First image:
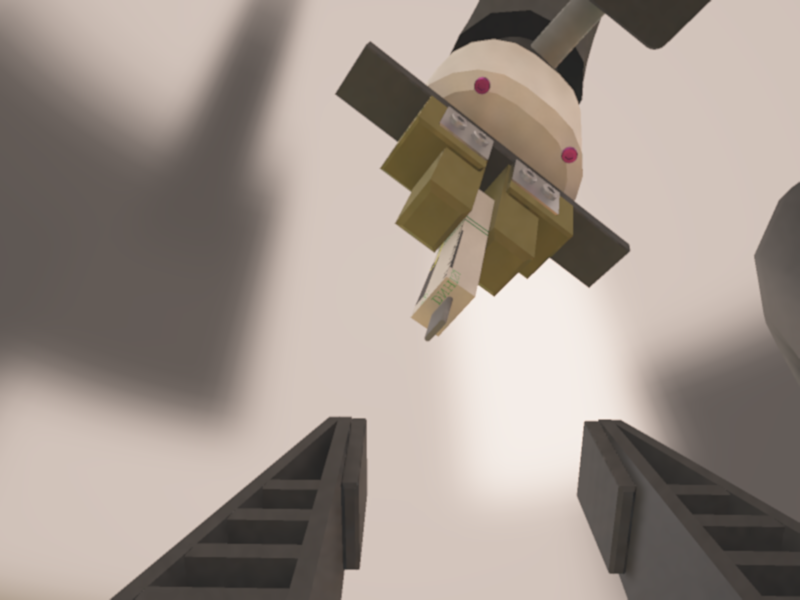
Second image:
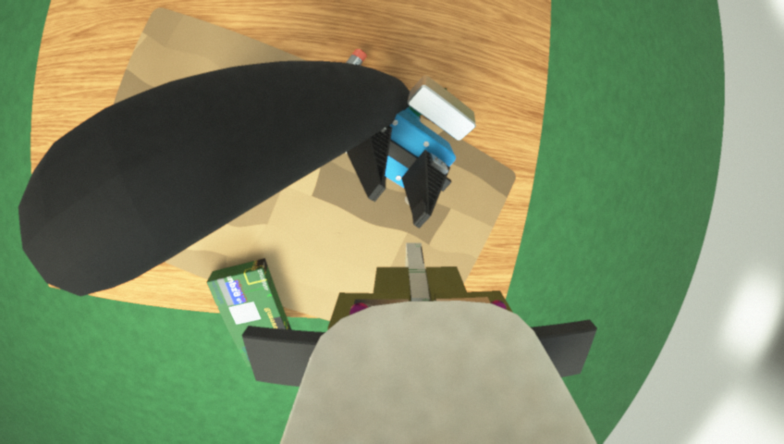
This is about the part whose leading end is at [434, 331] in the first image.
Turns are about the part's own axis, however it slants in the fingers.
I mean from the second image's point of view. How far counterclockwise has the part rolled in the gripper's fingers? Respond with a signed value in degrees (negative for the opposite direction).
-1

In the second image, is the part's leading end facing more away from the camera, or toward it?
away
